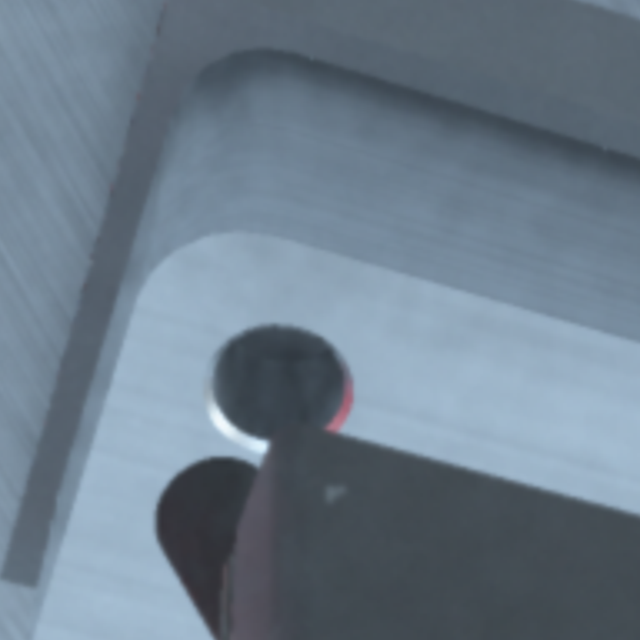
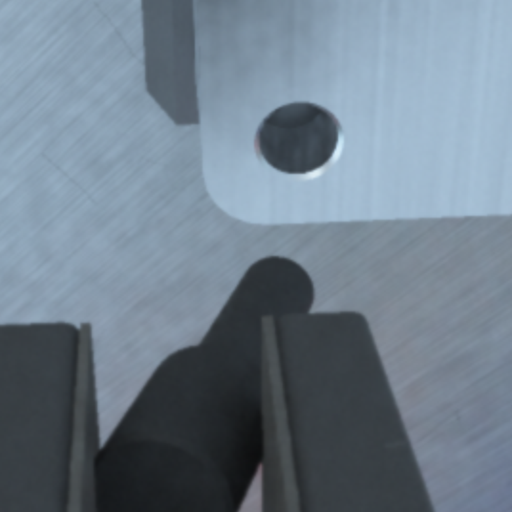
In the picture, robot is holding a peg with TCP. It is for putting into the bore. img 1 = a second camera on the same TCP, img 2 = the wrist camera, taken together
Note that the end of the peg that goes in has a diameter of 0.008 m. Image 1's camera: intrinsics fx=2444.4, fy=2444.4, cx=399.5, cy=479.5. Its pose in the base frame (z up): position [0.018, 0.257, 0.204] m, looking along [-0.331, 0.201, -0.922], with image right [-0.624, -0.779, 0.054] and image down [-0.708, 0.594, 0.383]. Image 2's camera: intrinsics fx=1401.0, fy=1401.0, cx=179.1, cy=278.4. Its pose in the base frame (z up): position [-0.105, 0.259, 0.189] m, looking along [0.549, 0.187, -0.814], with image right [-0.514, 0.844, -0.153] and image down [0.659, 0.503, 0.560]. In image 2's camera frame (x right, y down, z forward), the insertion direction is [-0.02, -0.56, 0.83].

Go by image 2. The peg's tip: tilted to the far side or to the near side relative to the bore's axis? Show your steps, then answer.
Tip at [279, 288]
30 mm back along its center line: [209, 411]
If it were straight, that would be at [306, 477]
The difference has a component of 66.0 px to the near side
At about 8.53 px/mm, that's 66.0 / 8.53 = 7.7 mm
Its rear end leans asin(7.7 / 30) = 15° that way, so its tip points to the far side
So: far side
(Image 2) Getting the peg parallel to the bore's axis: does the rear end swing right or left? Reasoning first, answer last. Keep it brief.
Tip at [279, 288]
30 mm back along its center line: [209, 411]
If it were straight, that would be at [306, 477]
The difference has a component of 83.2 px left
At about 11.2 px/mm, that's 83.2 / 11.2 = 7.4 mm
Its rear end leans asin(7.4 / 30) = 14° that way, so its tip points right
So: right
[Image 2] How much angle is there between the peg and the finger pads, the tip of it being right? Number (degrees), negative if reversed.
17
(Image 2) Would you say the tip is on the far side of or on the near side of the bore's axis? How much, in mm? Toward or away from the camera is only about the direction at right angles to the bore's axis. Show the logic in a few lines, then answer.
Image 2: tip at [279, 288], bore at [298, 142]
Image 1: tip at [215, 513], bore at [278, 390]
Let g be the gap along the axis, d the offset away from image 2's camera, and s the offset to the right in image 2
s ≈ -5.0 mm
In image 2 it looks 15.0 mm out along the axis: 0.49 g + 0.87 d + 0.03 s = 15.0
In image 1 it looks -3.2 mm across the axis (right is positive): -1.0 d - 0.06 s = -3.2
Solving: g = 24.7 mm, d = 3.5 mm
So: far side, 3.5 mm
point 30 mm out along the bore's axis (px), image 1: [257, 637]
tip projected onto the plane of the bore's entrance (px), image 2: [262, 174]
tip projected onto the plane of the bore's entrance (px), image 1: [238, 322]
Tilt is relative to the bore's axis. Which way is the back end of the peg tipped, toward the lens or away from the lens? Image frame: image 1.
Toward the lens
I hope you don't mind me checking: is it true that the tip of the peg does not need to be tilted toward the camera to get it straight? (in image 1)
No
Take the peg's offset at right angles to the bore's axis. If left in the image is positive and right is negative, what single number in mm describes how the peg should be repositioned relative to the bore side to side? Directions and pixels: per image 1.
-3.3 mm
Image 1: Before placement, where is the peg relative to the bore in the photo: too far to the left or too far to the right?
It's too far to the left.
